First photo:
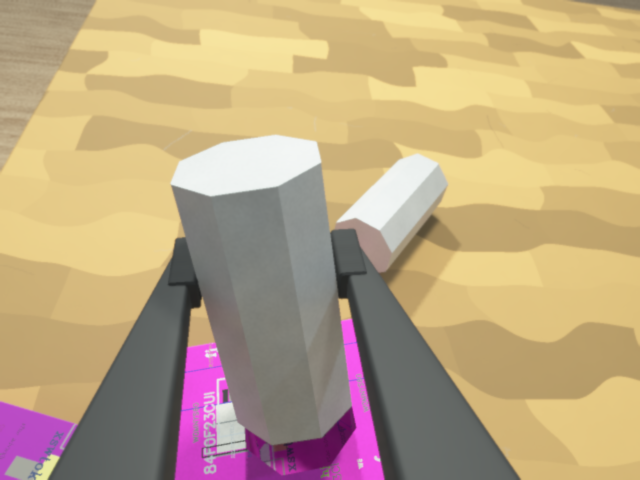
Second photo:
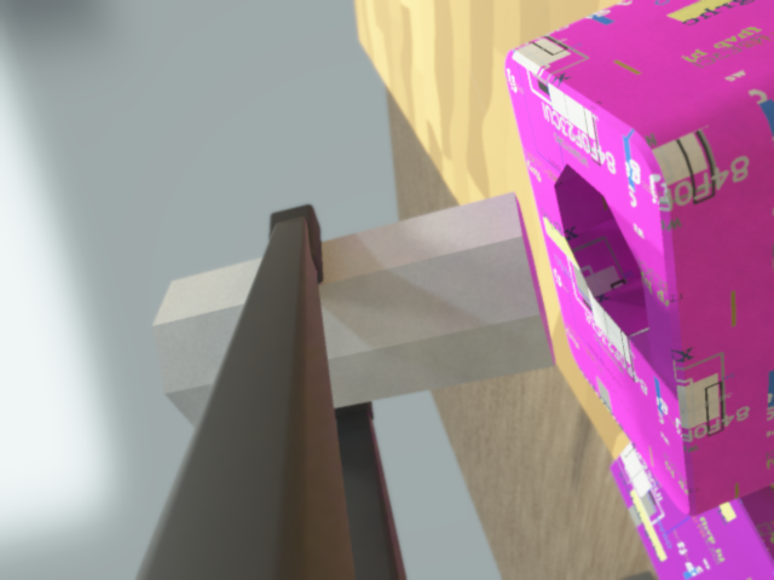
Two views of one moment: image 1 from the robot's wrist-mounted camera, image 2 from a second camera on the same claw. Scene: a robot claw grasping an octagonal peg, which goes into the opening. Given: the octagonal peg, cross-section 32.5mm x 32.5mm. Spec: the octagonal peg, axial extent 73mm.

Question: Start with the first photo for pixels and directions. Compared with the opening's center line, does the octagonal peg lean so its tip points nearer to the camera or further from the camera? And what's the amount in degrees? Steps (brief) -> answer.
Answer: If it were straight, the octagonal peg would be seen about 28° from end-on
It's seen about 45° from end-on
Its back end leans 45 - 28 = 17° further from the camera, so its tip points nearer to the camera
So: nearer, 17°
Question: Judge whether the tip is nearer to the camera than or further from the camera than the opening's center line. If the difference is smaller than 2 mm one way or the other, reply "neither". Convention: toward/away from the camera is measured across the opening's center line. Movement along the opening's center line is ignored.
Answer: neither
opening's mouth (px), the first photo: [298, 416]
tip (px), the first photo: [293, 396]
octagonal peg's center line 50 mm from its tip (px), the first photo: [264, 249]
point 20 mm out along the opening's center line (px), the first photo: [291, 384]
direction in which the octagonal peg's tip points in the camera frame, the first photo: [0.12, 0.86, 0.49]
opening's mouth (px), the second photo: [597, 253]
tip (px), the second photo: [535, 279]
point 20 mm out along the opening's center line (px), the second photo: [500, 294]
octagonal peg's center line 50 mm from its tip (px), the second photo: [298, 333]
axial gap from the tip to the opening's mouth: 12.8 mm
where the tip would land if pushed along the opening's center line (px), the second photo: [597, 253]
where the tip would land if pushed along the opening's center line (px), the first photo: [298, 416]
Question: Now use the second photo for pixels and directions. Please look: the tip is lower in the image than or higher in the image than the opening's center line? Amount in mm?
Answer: 0.0 mm
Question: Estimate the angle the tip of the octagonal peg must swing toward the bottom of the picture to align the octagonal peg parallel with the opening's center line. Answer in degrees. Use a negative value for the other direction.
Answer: -11
